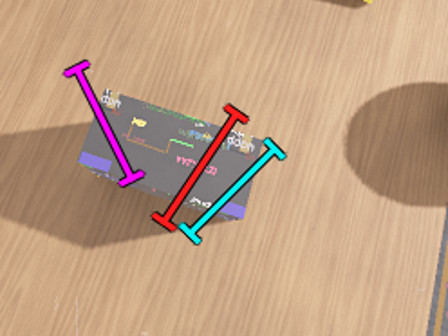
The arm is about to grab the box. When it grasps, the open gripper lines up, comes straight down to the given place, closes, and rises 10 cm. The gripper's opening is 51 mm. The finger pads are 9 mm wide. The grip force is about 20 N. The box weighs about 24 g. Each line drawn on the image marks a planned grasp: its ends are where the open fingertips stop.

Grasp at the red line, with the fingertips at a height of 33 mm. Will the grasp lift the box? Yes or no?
Yes
